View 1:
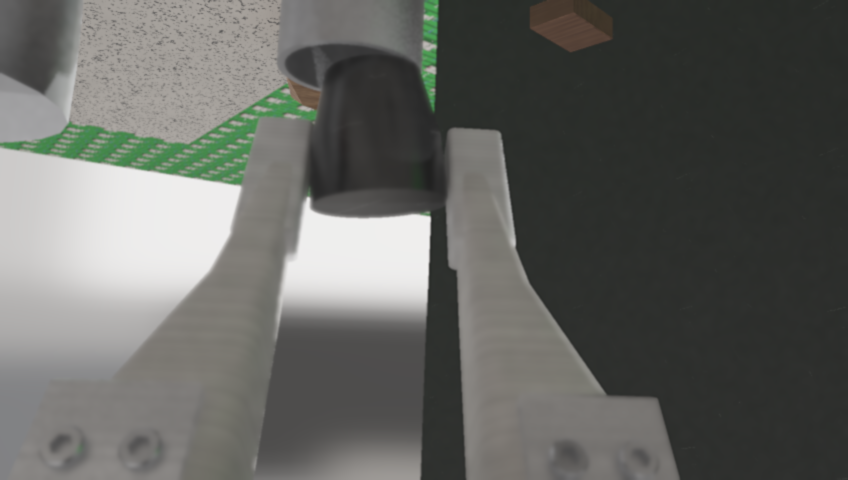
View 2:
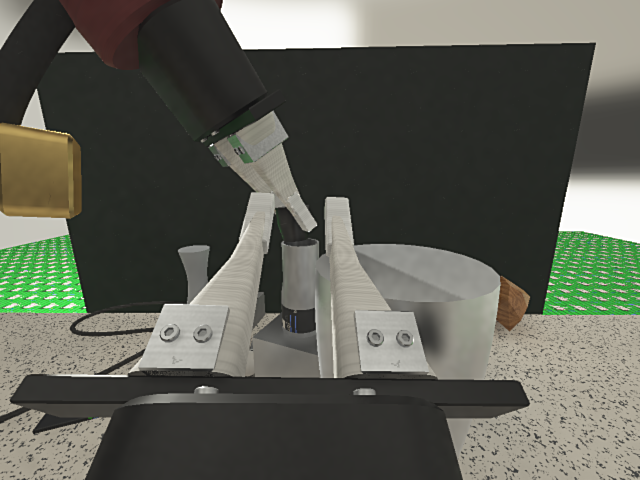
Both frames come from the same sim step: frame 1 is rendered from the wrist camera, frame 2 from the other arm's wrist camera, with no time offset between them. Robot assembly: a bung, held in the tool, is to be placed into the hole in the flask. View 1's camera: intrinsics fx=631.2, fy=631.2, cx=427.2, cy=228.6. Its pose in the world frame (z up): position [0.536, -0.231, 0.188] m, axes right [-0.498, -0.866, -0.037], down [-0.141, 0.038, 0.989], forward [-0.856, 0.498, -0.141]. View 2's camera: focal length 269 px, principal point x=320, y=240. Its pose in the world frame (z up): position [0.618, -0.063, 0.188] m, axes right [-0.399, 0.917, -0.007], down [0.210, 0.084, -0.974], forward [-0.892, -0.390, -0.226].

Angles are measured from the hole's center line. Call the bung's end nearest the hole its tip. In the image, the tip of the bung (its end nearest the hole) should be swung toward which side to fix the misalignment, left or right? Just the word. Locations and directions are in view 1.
right

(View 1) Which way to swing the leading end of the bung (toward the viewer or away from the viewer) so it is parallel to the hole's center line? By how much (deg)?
2° toward

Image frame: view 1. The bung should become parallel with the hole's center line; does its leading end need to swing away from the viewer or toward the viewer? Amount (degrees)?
2° toward

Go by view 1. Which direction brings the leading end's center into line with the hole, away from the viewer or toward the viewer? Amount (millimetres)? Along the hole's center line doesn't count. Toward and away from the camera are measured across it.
1.7 mm away
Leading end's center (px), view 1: x=372, y=75
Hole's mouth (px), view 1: x=350, y=71
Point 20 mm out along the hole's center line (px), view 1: x=344, y=170
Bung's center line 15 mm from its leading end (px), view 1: x=376, y=149
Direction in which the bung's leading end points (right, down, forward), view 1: [-0.07, -0.98, 0.17]
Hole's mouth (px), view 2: x=300, y=242
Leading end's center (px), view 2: x=295, y=239
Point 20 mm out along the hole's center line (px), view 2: x=299, y=216
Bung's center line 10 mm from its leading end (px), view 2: x=294, y=226
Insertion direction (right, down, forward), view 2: [0.01, 0.97, 0.23]
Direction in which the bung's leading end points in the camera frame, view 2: [0.09, 0.98, 0.16]
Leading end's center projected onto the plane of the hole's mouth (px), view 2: x=295, y=241
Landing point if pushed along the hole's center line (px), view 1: x=373, y=70
